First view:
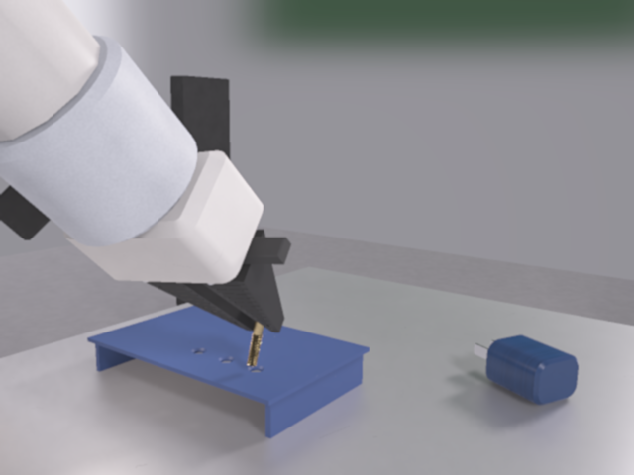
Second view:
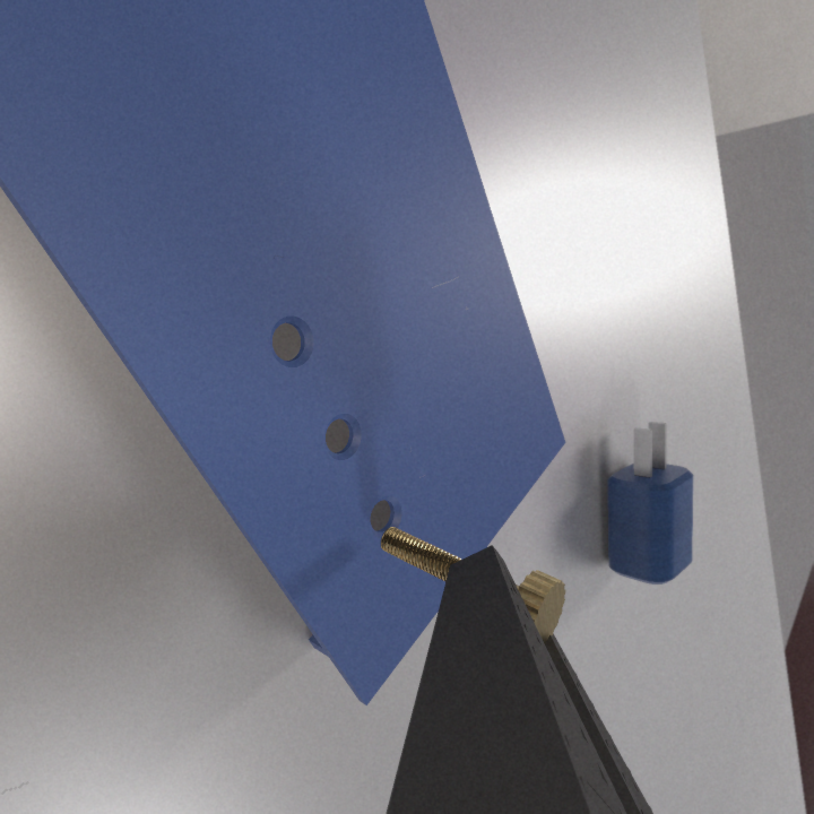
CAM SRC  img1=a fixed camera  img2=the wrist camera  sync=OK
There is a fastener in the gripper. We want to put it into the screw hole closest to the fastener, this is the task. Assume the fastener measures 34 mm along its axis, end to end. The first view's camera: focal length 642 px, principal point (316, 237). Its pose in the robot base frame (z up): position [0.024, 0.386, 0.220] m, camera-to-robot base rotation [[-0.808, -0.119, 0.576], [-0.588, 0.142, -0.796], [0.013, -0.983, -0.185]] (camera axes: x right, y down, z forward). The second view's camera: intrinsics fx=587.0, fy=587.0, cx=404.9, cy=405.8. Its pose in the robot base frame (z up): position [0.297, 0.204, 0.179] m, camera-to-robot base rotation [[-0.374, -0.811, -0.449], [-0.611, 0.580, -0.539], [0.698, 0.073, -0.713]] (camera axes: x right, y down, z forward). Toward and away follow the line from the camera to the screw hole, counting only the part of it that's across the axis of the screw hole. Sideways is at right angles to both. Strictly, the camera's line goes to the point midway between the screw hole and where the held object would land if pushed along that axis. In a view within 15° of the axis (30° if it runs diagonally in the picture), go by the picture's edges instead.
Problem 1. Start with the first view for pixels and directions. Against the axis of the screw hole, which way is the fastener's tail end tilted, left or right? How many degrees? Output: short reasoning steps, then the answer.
Leading end at (251, 364)
20 mm back along its center line: (258, 328)
If it were straight, that would be at (251, 325)
The difference has a component of 7.2 px right
At about 2.05 px/mm, that's 7.2 / 2.05 = 3.5 mm
Its tail end leans asin(3.5 / 20) = 10° that way, so its leading end points left
So: Right, 10 deg
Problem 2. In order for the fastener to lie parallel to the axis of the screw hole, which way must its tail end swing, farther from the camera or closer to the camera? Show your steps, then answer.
If it were straight, the fastener would be seen about 68° from end-on
It's seen about 61° from end-on
Its tail end leans 68 - 61 = 7° closer to the camera, so its leading end points farther from the camera
So: Farther
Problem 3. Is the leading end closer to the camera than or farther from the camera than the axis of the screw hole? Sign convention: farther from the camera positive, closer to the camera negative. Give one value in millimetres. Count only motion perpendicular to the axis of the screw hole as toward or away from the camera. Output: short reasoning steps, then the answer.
The first view: leading end at (251, 364), screw hole at (255, 368)
The second view: leading end at (388, 538), screw hole at (386, 517)
Let g be the gap along the axis, d the offset away from the first view's camera, and s the offset to the right in the first view
s ≈ -2.1 mm
In the first view it looks 2.3 mm out along the axis: 0.93 g + 0.38 d = 2.3
In the second view it looks 3.7 mm across the axis (down is positive): -0.99 d - 0.12 s = 3.7
Solving: g = 3.9 mm, d = -3.5 mm
So: -3.5
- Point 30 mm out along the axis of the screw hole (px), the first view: (255, 311)
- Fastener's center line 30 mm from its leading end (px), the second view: (528, 606)
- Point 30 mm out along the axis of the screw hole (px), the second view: (509, 555)
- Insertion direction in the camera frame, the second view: [-0.70, -0.07, 0.71]
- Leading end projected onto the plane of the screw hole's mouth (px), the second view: (374, 533)
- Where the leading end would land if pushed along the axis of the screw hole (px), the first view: (251, 371)
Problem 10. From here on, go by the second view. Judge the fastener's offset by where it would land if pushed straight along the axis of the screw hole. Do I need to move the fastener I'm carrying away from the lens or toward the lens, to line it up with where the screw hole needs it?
I need to move it away from the lens.
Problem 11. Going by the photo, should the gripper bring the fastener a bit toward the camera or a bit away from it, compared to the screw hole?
A bit away from the camera, 1.6 mm.
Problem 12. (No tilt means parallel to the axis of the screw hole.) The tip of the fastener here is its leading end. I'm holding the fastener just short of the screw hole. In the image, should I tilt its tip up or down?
Down
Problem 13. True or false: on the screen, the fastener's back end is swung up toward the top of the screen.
False
